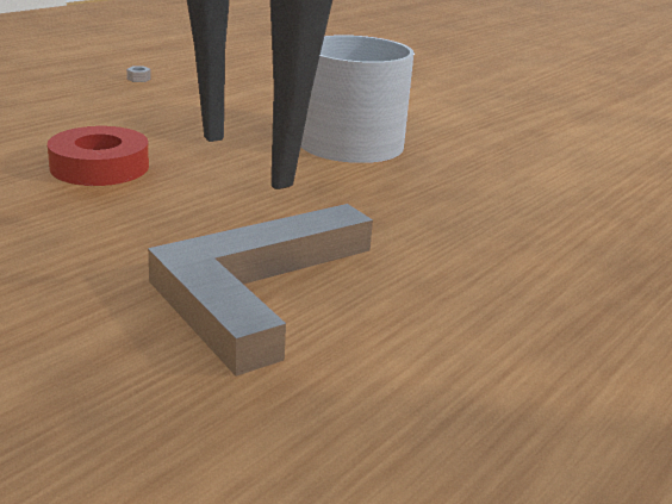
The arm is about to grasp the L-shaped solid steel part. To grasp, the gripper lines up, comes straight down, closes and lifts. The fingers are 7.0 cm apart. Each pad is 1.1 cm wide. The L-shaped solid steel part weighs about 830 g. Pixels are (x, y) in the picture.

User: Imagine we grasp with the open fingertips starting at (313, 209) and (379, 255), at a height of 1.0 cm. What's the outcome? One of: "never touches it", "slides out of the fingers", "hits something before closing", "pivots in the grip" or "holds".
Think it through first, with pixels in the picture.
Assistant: Way in: clear.
The fingers overlap it by 1.0 cm from their tips.
Width at the pads: 2.5 cm
Once gripped, the pads press on it head-on.
Weight: about 830 g
Center of mass: (252, 270), 7.4 cm horizontally from the middle of where it's gripped
That's more twist than the pads can resist.
Answer: pivots in the grip
